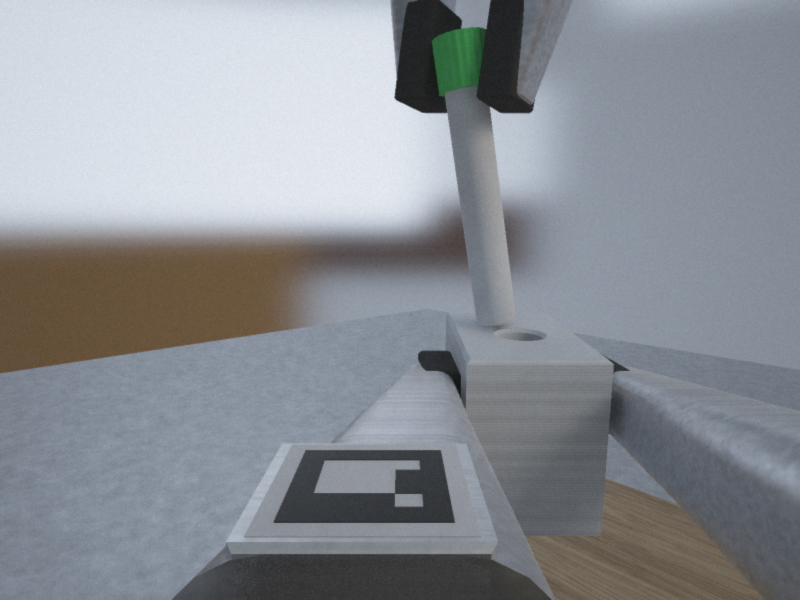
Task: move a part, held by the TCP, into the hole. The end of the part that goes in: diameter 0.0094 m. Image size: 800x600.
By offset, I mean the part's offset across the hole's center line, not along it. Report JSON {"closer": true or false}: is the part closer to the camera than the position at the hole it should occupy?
{"closer": false}
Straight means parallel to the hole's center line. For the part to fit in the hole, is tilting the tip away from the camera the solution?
No
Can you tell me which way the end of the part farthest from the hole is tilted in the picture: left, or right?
Left
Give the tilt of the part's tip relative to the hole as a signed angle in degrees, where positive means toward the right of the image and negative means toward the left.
+9°
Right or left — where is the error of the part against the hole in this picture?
Left
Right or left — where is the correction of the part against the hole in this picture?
Right
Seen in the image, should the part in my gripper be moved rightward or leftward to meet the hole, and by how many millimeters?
Rightward, 5.6 mm
